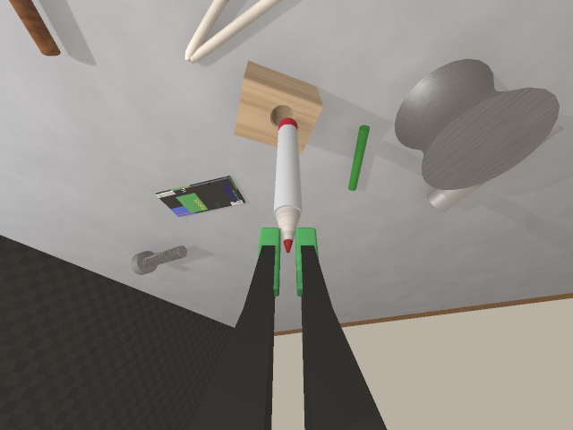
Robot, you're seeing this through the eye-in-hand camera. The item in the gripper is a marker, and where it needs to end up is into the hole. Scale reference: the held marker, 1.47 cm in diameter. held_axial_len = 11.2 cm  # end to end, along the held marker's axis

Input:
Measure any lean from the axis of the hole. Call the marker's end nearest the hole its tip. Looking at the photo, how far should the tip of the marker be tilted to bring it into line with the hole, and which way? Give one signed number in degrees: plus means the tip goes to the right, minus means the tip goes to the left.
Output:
-2.2°

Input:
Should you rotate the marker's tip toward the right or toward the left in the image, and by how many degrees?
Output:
Toward the left, 2.2°

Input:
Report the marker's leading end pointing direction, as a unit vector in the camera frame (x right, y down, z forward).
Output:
[0.00, -0.76, 0.65]

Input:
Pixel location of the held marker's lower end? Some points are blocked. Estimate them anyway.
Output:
[288, 126]

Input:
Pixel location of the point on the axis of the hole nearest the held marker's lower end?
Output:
[282, 119]

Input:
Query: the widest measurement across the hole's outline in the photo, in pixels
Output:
22

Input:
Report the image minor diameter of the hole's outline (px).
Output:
21

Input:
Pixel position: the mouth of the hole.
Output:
[282, 117]

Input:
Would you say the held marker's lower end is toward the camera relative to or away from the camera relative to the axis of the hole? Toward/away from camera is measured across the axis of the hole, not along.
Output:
away

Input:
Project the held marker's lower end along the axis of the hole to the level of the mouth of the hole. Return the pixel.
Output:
[288, 125]

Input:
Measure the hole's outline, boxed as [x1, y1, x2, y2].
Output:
[271, 106, 293, 128]
